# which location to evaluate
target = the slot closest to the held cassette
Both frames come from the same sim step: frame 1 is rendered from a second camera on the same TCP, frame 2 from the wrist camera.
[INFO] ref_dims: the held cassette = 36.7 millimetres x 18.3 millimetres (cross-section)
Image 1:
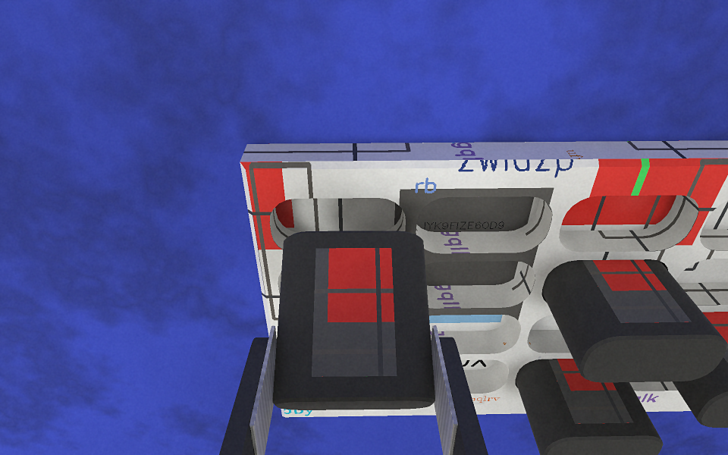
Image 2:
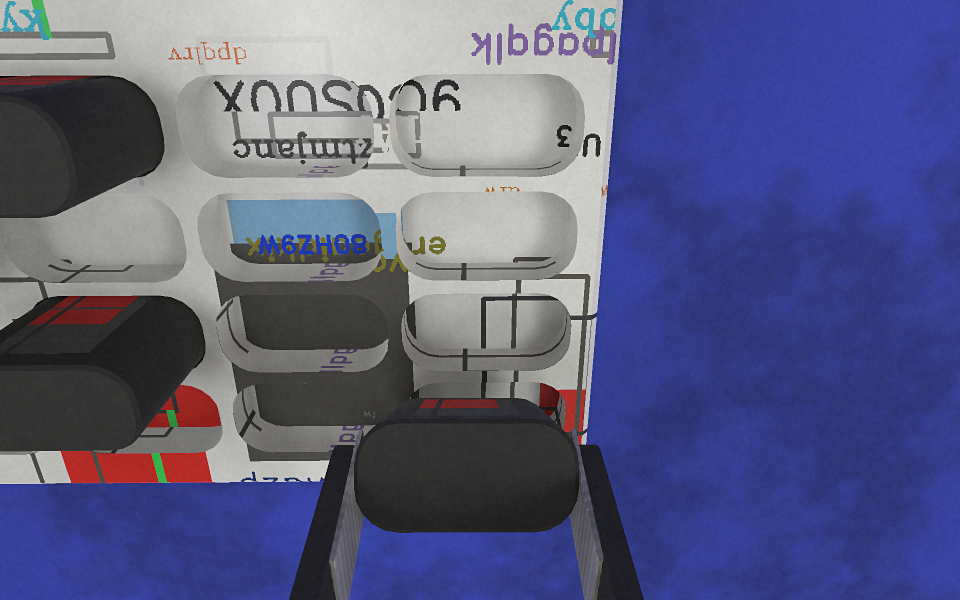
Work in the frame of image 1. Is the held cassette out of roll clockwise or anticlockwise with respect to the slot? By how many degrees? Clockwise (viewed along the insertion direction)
1 deg clockwise
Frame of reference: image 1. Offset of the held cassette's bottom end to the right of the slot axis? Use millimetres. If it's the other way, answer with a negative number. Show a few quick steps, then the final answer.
Leading end at [353, 245], slot at [338, 227]
Gap along the axis ≈ 8.1 mm
Pushed straight in, it lands at [353, 227]
Its miss has a component of 15.5 px to the right
Scale that way ≈ 3.58 px/mm
Offset = 15.5 / 3.58 = 4.3 mm
So: 4.3
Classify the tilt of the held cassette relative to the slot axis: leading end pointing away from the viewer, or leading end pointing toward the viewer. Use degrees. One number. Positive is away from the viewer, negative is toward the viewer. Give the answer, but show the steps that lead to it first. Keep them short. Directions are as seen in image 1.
If it were straight, the held cassette would be seen about 38° from end-on
It's seen about 65° from end-on
Its tail end leans 65 - 38 = 27° away from the viewer, so its leading end points toward the viewer
So: -27
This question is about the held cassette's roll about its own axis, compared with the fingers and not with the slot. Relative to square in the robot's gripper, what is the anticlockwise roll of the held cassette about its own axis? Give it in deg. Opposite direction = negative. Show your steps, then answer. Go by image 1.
Across its leading end, its midline runs from [287, 245] to [419, 244]
Square in the fingers, that would run from [287, 245] to [419, 244]
So it's rolled about 0°
So: 0
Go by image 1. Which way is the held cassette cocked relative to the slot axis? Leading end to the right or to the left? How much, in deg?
1 deg left
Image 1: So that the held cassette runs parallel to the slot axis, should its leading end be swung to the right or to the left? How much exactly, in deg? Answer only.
1 deg right
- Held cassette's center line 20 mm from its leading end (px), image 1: [353, 318]
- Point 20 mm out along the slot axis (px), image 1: [336, 274]
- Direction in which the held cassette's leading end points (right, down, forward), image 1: [-0.01, -0.90, 0.45]
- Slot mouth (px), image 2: [486, 417]
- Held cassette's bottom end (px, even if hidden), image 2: [467, 438]
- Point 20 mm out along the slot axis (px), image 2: [488, 472]
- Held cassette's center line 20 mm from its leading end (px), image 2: [467, 454]
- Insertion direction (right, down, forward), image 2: [-0.01, -0.41, 0.91]
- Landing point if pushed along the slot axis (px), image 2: [467, 417]
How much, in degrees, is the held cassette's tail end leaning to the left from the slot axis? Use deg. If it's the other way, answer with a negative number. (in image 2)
-1
